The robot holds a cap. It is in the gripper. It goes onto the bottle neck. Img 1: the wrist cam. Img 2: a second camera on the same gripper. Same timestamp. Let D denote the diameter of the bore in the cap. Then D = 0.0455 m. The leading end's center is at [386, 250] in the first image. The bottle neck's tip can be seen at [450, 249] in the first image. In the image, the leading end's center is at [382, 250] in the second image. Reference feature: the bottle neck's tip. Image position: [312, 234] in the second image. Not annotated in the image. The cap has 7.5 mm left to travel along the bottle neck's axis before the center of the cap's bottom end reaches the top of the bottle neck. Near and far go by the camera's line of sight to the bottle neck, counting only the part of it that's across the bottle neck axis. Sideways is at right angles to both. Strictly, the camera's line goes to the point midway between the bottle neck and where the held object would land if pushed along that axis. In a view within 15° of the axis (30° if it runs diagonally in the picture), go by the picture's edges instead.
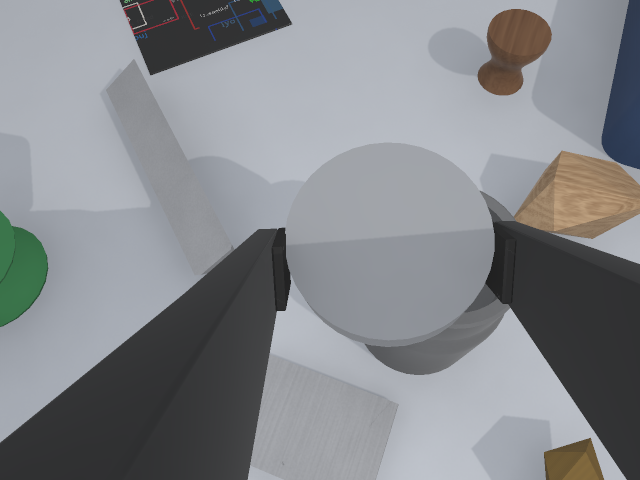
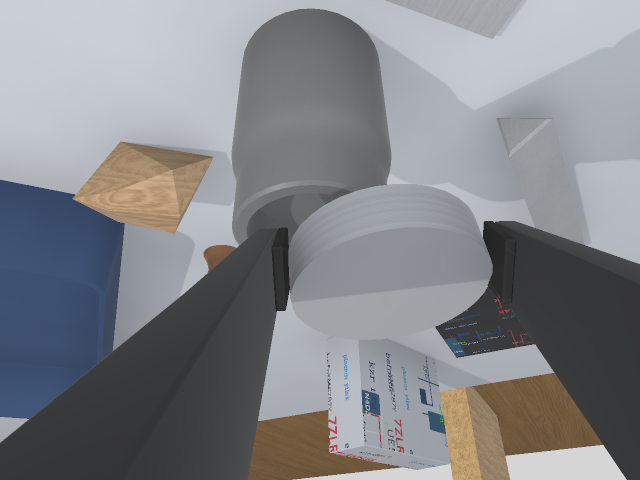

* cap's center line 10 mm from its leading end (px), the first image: [387, 238]
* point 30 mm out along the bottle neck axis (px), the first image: [477, 200]
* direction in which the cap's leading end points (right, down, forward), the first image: [0.10, 0.33, 0.94]
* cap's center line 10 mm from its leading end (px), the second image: [389, 281]
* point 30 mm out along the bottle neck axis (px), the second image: [312, 336]
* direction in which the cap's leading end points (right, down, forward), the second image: [-0.10, -0.77, 0.63]
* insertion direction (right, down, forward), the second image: [-0.02, -0.82, 0.57]
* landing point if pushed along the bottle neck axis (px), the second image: [380, 227]
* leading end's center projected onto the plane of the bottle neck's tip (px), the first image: [384, 260]

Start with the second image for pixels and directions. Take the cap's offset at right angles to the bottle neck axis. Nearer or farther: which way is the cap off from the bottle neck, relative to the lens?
Nearer

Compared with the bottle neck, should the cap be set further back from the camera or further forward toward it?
Further back

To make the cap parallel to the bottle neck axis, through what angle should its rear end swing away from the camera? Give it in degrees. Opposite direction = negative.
4.0

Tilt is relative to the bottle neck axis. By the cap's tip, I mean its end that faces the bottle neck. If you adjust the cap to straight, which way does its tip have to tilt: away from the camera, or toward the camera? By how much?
Toward the camera, 4.0 degrees

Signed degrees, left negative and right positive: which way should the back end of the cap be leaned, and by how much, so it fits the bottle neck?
-4.8°

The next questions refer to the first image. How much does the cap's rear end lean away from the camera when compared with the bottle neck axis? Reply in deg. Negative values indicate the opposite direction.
-5.7
